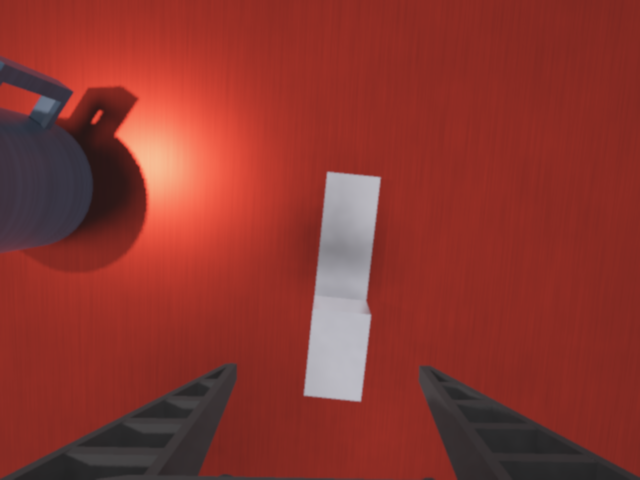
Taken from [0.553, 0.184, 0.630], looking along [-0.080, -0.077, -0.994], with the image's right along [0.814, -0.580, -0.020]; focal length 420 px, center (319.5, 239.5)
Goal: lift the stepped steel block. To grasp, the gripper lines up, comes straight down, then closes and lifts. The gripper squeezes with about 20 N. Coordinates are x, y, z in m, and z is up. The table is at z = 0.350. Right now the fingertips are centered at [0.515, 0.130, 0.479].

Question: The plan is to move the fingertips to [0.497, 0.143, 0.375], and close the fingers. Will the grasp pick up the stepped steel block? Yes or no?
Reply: No

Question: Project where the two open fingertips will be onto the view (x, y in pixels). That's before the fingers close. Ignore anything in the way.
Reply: [238, 300] and [347, 301]
